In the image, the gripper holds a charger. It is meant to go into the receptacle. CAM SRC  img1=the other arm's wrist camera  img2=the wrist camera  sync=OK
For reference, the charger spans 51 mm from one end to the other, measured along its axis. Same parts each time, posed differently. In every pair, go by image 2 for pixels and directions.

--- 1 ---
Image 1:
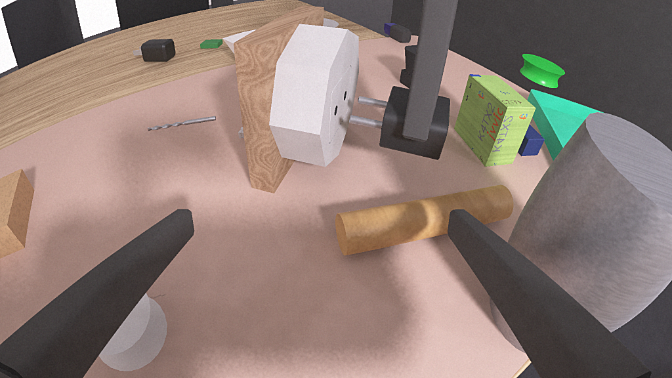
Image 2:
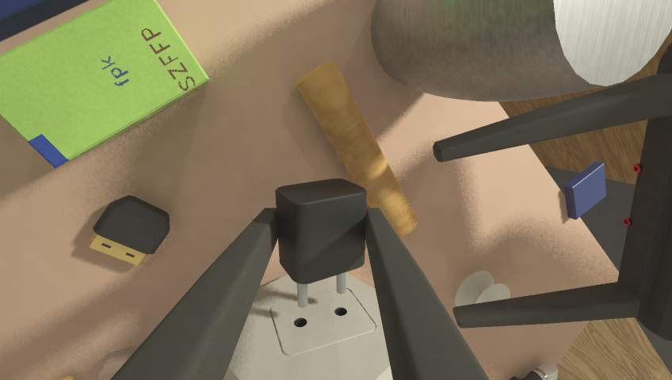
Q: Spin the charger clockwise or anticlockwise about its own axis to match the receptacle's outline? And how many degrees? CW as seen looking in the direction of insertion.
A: 8° clockwise
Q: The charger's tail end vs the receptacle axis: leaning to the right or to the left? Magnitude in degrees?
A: 0°
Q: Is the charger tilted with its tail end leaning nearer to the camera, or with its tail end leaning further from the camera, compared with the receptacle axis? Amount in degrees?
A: 0°
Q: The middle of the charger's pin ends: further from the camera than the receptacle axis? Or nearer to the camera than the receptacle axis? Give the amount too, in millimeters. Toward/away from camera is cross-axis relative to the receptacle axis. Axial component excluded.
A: 2 mm further
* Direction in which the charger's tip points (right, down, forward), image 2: [0.00, 0.95, 0.30]
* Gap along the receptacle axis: 8 mm

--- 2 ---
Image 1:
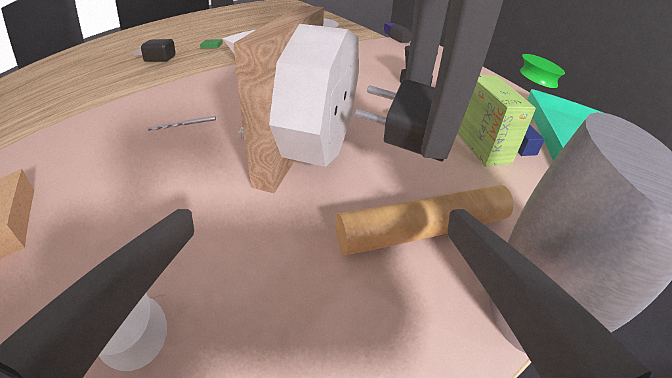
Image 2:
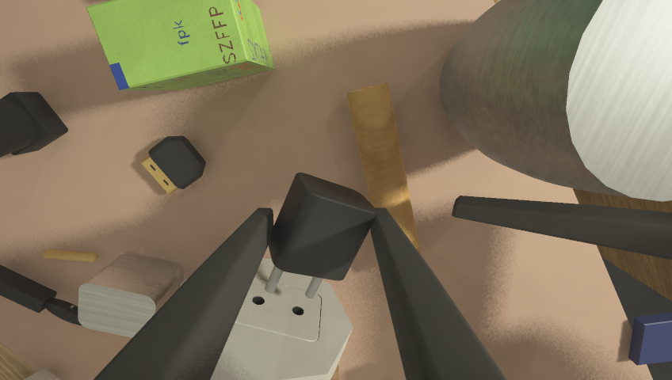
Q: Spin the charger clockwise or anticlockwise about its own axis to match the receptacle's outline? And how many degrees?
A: 20° clockwise
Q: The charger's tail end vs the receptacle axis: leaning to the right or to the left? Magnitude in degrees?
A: 7° right
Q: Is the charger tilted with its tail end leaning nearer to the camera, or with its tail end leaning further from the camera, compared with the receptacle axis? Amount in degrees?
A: 2° further
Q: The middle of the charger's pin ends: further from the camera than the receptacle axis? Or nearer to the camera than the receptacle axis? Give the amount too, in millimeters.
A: 5 mm nearer
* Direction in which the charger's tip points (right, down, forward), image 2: [-0.41, 0.88, 0.25]
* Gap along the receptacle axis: 12 mm

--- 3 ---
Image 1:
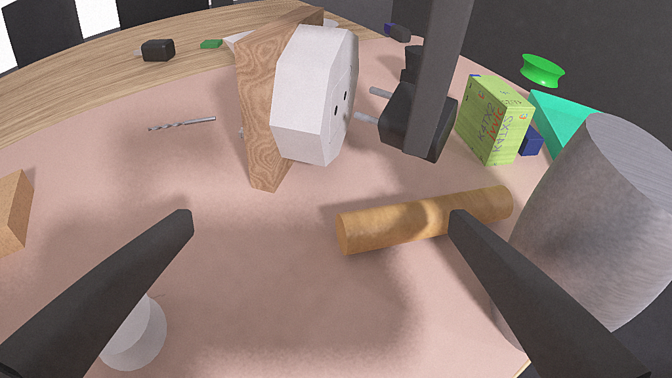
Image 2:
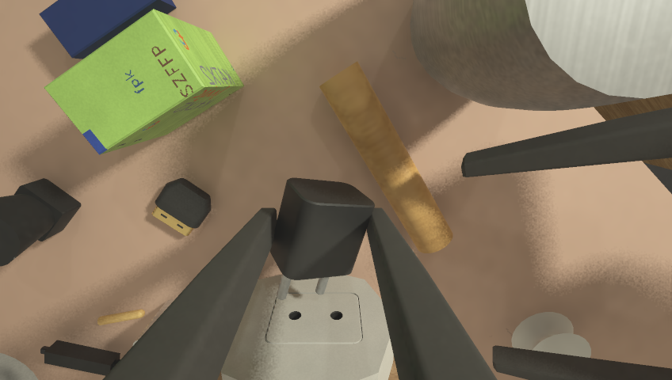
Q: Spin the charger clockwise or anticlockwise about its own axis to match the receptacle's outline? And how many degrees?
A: 29° clockwise
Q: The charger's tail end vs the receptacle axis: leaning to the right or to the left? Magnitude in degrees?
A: 16° right
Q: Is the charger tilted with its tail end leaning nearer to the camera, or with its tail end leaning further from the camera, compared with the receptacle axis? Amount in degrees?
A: 2° nearer
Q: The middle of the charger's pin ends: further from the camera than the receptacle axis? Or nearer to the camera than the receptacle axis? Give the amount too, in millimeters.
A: 1 mm further
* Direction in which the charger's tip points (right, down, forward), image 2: [-0.27, 0.91, 0.31]
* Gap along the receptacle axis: 11 mm
